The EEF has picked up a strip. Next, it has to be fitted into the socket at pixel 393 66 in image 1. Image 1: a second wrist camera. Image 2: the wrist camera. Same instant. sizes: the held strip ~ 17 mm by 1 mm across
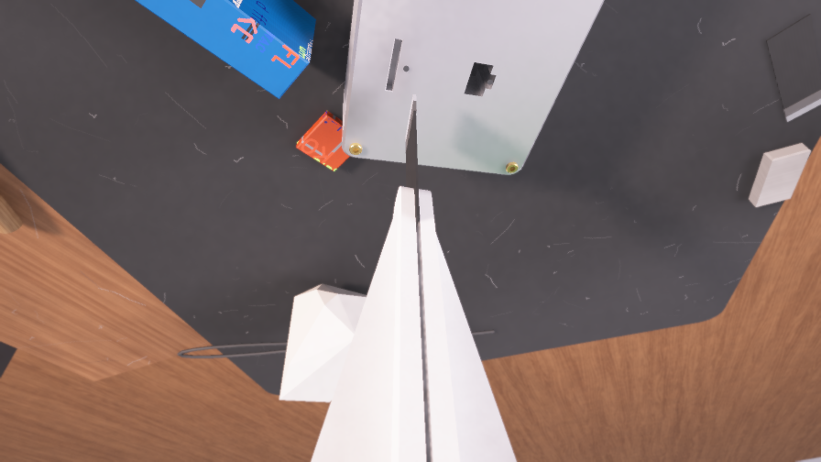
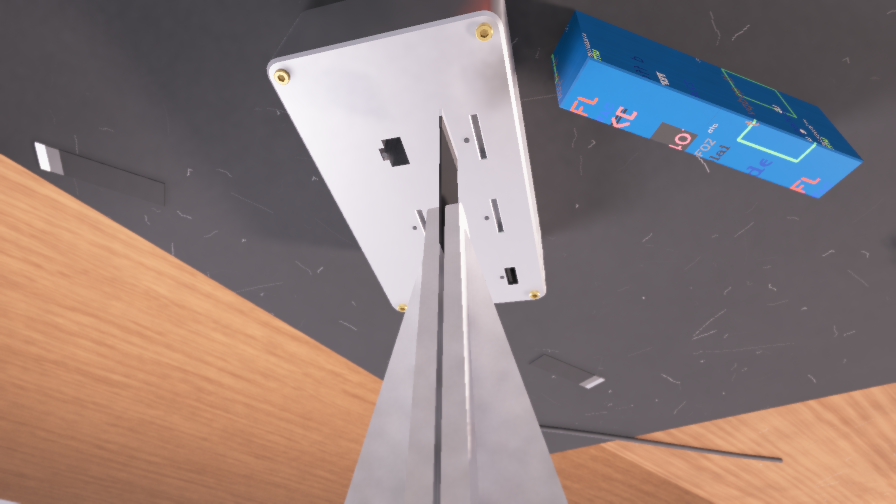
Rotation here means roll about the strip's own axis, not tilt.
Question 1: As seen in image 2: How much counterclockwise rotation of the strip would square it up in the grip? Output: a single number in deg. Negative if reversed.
-3

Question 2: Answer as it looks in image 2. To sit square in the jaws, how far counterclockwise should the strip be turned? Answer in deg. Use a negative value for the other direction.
-3

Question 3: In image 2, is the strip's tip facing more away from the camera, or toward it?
away

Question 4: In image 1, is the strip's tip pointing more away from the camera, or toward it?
away
